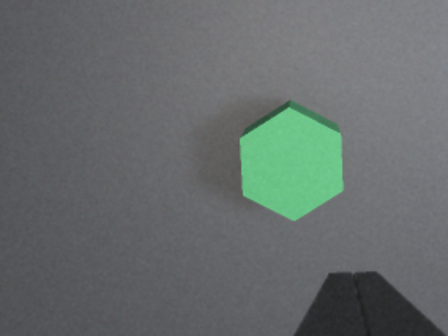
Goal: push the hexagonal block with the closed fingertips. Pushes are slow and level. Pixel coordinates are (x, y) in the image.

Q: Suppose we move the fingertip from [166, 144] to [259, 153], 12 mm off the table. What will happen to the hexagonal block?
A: It slides along with almost no turn.
